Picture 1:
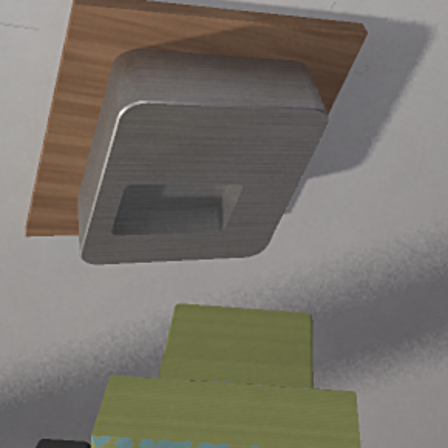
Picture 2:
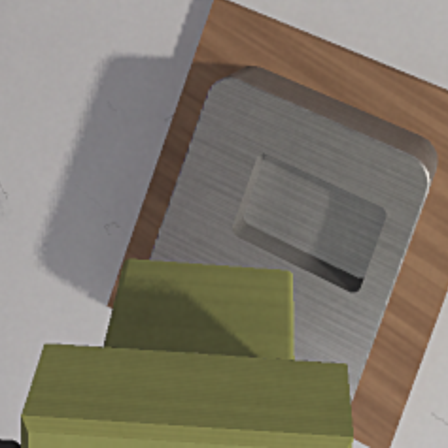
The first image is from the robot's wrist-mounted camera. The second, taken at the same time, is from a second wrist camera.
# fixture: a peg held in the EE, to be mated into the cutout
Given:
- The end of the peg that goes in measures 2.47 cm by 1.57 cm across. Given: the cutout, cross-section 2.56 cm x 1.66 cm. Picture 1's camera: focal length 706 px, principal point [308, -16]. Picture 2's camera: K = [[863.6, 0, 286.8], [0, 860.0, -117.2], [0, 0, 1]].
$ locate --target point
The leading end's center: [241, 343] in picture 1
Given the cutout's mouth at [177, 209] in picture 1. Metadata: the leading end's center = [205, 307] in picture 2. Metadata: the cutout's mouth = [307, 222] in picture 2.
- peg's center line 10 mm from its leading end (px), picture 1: [236, 389]
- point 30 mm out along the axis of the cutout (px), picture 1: [199, 344]
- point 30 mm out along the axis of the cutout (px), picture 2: [258, 288]
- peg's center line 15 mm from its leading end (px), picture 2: [195, 395]
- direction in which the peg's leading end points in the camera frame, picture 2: [-0.01, -0.30, 0.95]
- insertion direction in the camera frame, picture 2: [0.27, 0.05, 0.96]
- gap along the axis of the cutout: 33.0 mm
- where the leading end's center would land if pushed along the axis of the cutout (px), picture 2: [269, 231]
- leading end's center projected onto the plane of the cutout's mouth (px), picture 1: [210, 195]

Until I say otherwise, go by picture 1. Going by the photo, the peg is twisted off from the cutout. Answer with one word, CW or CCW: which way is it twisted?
CCW

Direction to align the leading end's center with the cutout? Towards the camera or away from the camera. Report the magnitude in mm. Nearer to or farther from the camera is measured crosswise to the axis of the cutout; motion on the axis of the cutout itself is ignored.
2.3 mm away

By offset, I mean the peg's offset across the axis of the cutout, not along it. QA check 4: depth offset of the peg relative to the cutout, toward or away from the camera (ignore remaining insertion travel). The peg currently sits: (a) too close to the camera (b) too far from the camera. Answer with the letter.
a

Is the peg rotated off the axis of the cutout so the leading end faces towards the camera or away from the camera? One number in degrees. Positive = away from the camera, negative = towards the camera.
+21

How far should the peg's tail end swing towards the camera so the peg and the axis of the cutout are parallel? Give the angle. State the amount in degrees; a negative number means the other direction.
-21

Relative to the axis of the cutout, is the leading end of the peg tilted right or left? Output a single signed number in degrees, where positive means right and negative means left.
+14

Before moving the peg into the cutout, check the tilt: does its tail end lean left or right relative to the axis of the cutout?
left
